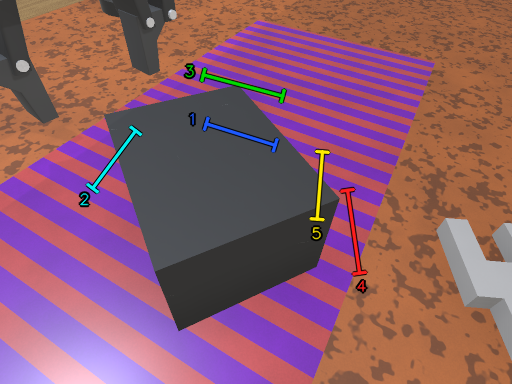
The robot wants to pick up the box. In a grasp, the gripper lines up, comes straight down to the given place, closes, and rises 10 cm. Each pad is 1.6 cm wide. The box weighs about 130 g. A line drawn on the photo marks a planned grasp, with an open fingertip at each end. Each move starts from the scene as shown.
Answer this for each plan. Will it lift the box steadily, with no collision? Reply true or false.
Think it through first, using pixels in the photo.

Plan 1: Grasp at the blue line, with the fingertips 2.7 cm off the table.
Open fingertips: (206, 123) and (275, 145)
Way in: clear.
The fingers overlap it by 3.2 cm from their tips.
They meet a corner or a slope.
That's too steep for friction to hold.
Answer: false

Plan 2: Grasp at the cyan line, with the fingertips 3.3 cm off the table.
Open fingertips: (92, 188) and (135, 130)
Way in: clear.
The fingers overlap it by 2.6 cm from their tips.
They meet a corner or a slope.
That's too steep for friction to hold.
Answer: false
